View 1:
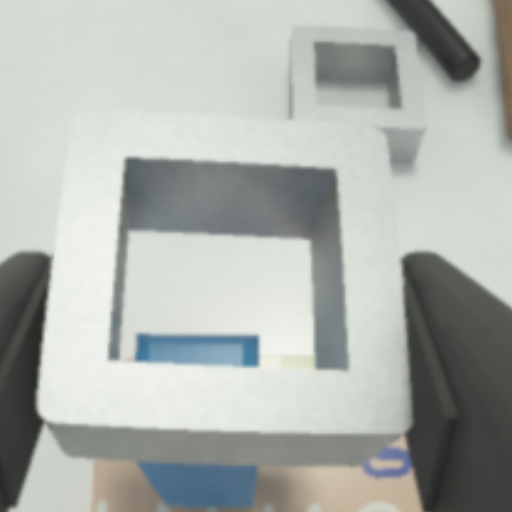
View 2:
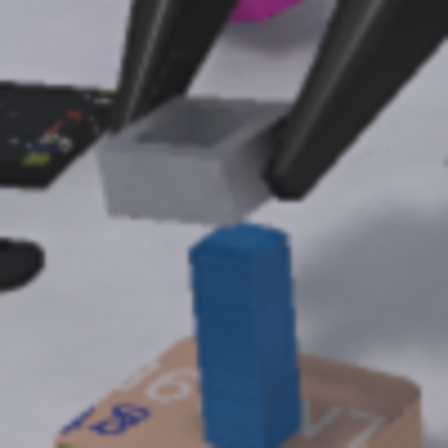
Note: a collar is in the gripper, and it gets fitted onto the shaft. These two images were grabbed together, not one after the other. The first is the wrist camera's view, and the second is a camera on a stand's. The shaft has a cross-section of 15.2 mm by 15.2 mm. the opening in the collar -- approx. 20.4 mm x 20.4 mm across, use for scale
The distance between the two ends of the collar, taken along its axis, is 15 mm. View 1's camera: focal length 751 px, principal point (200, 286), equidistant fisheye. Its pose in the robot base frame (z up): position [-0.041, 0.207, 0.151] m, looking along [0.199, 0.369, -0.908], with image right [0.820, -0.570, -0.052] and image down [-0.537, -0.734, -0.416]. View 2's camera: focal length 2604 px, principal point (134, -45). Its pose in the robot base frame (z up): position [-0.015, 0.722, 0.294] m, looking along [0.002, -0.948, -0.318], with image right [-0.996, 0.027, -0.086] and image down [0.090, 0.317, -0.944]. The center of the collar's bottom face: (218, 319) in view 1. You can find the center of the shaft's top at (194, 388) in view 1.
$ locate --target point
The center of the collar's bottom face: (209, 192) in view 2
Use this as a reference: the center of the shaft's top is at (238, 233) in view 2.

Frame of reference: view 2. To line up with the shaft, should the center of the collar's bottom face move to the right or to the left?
Right
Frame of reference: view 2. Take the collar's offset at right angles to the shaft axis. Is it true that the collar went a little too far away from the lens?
No
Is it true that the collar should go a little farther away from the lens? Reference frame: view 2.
Yes
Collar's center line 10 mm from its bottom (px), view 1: (226, 279)
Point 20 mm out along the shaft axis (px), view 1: (181, 325)
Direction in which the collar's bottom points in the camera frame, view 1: [-0.05, 0.42, 0.91]
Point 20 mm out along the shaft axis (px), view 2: (230, 144)
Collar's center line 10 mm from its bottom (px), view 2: (201, 147)
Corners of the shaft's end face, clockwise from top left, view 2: (200, 239), (229, 218), (275, 227), (246, 248)
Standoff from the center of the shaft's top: 11 mm
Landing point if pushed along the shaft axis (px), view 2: (213, 239)
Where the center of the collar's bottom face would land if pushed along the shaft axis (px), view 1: (221, 352)
